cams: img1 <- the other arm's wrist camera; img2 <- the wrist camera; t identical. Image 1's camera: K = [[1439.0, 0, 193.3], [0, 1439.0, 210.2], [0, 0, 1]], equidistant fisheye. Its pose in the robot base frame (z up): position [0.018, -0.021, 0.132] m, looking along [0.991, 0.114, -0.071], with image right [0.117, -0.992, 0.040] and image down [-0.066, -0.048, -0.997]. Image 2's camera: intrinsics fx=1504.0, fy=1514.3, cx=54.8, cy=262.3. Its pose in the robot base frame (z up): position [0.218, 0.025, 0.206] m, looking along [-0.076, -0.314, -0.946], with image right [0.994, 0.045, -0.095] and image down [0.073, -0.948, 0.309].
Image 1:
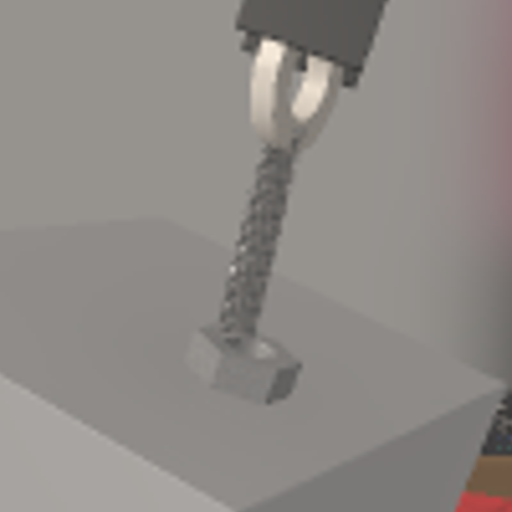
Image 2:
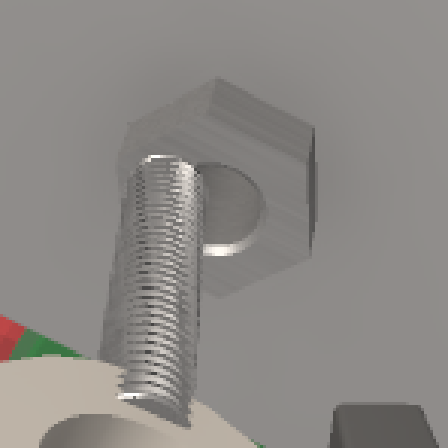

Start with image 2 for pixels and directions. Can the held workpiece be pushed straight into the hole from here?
No. Tilt the held workpiece's back end 5.5° left and 6.9° farther from the camera, pivoting on its tip. Move the held workpiece 3.7 mm right and 1.8 mm farther from the camera. Then slide it straight in.
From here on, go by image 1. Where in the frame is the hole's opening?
(249,346)
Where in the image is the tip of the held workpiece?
(234,335)
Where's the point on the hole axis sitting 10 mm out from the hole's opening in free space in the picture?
(272,282)
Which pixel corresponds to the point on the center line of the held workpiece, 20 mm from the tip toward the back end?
(269,197)
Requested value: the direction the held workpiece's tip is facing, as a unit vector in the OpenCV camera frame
[-0.23, 0.97, 0.10]
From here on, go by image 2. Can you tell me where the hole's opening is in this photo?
(212,209)
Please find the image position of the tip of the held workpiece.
(166,189)
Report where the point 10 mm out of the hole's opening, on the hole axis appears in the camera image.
(191,288)
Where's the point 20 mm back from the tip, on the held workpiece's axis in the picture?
(149,337)
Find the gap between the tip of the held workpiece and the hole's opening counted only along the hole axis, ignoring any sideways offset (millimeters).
1.8
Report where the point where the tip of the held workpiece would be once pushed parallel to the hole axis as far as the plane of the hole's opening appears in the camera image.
(170,176)
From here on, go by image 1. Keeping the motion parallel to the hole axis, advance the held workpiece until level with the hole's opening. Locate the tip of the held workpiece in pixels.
(230,346)
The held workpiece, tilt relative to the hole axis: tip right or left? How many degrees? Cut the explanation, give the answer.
5.6° right
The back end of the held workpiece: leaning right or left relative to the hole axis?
Left
